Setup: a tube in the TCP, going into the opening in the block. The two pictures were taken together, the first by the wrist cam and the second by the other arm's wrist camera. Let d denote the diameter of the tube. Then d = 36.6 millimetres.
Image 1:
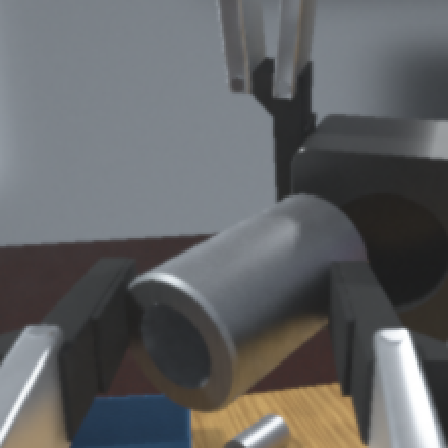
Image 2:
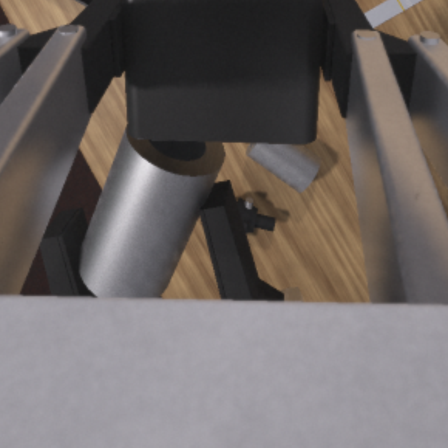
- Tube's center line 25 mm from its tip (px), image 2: (154, 194)
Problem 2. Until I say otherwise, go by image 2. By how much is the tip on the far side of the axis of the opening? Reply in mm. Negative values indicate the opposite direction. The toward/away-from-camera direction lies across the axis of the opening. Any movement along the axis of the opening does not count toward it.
-3
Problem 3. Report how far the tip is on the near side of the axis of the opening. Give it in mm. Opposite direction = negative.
3
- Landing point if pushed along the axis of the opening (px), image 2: (175, 98)
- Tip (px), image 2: (176, 139)
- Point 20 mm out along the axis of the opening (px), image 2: (233, 144)
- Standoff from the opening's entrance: 16 mm
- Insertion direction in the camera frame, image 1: [0.25, -0.46, 0.85]
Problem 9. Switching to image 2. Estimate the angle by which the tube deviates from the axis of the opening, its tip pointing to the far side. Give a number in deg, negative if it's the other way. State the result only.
-4
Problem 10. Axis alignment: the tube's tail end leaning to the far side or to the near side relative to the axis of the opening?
Far side
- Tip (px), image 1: (312, 254)
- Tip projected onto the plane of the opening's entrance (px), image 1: (321, 233)
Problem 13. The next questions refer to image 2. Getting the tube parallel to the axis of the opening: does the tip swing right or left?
Left
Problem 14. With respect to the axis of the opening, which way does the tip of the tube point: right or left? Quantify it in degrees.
21 degrees right
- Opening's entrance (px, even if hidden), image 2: (233, 93)
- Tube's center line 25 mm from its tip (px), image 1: (262, 287)
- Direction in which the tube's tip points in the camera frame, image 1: [0.58, -0.40, 0.71]
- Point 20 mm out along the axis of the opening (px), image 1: (375, 285)
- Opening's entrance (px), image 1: (382, 256)
